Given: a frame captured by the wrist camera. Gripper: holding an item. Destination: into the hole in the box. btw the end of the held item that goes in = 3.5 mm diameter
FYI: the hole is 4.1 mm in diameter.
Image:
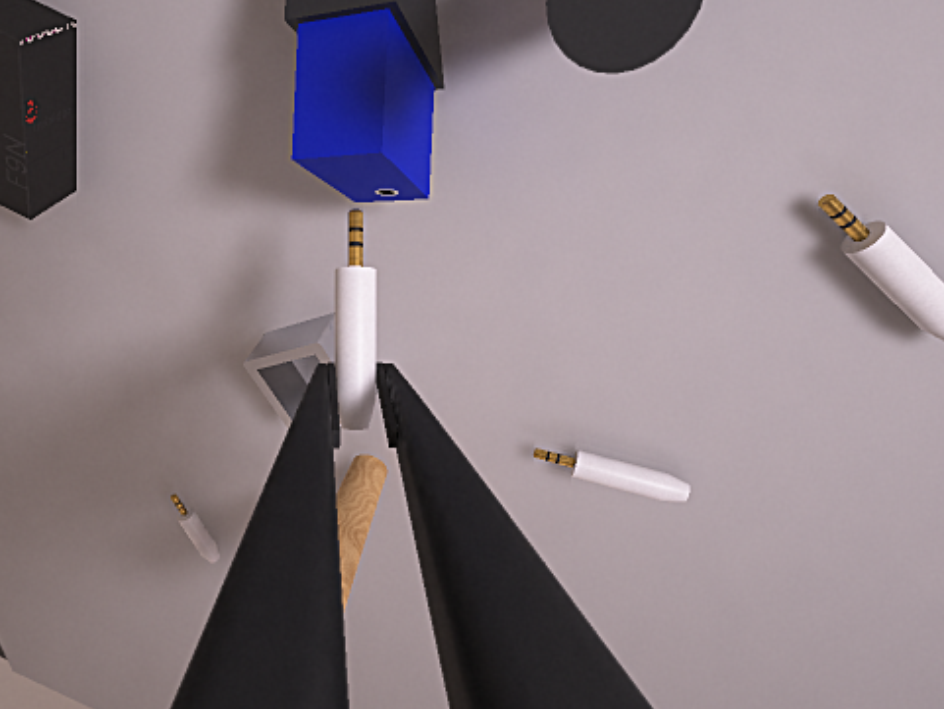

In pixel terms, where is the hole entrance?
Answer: (386, 192)

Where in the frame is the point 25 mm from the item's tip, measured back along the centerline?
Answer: (355, 317)

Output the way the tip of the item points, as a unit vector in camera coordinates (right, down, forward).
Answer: [0.00, -1.00, 0.03]

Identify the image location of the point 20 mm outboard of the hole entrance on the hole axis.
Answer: (382, 272)

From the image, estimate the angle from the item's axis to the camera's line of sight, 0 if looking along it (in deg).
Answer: 74.9

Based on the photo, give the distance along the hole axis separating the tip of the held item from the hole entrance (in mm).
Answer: 7.0

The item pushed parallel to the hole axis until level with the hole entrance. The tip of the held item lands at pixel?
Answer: (356, 180)

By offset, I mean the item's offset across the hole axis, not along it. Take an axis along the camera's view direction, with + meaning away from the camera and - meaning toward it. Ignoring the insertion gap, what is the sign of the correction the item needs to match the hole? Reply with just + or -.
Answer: +

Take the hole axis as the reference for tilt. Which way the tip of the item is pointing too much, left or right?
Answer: It points too much to the left.

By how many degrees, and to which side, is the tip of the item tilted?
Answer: 2.7° to the left

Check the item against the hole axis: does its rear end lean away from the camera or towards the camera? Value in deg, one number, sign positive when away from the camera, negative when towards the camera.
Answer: -2.0
